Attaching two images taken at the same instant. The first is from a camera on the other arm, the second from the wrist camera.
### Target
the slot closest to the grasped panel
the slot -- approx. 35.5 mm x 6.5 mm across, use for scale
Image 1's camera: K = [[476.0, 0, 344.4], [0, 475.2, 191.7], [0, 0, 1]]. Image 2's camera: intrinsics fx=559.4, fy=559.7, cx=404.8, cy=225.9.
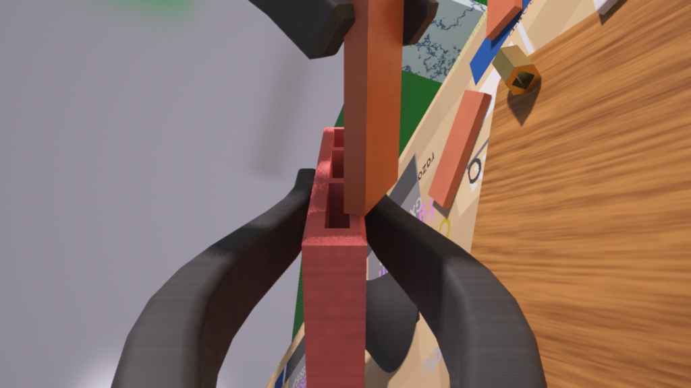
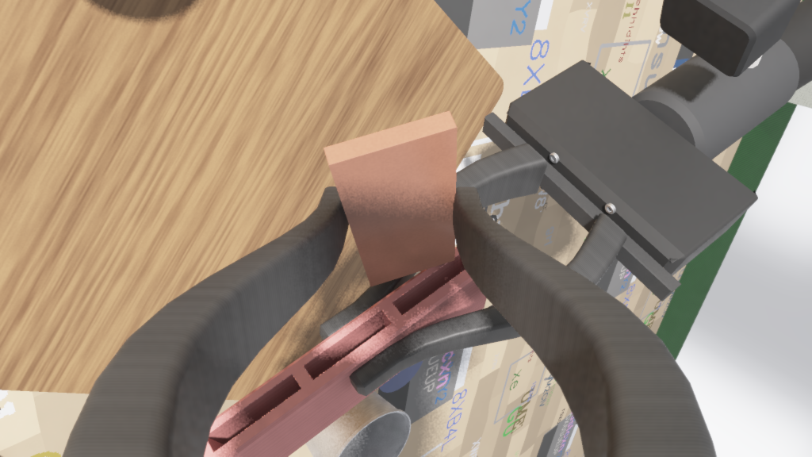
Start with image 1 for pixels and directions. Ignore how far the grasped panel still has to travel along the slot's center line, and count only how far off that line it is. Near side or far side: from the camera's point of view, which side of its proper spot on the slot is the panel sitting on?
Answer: Far side
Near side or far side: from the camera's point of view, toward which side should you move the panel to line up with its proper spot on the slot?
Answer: Near side
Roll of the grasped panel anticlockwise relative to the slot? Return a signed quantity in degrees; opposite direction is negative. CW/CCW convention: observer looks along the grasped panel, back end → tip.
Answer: -20
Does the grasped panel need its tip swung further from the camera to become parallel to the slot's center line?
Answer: yes
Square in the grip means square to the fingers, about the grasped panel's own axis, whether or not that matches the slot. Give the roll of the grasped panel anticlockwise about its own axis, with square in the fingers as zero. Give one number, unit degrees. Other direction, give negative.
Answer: 17
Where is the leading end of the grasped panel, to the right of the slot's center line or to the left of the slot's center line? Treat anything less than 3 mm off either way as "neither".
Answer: right
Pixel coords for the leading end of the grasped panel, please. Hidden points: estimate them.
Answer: (373, 195)
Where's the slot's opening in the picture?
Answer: (338, 202)
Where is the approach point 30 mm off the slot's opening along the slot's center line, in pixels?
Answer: (337, 96)
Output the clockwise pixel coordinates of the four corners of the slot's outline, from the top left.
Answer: (328, 182), (348, 182), (350, 228), (324, 228)
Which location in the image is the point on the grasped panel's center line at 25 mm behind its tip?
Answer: (375, 109)
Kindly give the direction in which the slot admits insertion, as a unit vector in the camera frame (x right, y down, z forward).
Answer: [0.00, 0.94, 0.34]
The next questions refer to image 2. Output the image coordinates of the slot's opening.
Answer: (433, 282)
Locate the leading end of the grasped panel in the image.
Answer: (410, 267)
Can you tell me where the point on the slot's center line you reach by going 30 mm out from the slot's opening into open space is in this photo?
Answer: (434, 248)
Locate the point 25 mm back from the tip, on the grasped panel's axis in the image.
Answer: (406, 239)
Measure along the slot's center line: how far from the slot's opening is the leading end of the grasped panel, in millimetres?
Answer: 1 mm
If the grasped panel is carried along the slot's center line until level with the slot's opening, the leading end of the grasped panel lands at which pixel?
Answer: (410, 268)
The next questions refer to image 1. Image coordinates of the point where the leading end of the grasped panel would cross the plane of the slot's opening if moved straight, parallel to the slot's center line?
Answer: (373, 198)
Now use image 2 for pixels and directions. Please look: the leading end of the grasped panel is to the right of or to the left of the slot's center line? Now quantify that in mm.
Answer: 9 mm left
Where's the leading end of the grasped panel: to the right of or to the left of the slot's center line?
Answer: left
